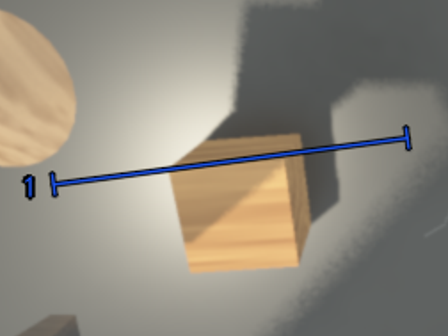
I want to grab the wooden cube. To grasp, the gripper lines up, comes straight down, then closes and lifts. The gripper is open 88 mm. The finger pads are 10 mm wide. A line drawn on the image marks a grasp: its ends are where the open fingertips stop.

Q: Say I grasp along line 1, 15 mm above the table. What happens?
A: It's held firmly, and lifts cleanly.
